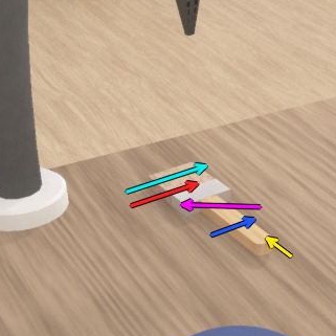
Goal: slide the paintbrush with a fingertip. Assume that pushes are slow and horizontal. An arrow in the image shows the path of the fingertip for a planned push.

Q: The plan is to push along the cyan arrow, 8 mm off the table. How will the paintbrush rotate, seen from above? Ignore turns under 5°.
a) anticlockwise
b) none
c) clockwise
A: c
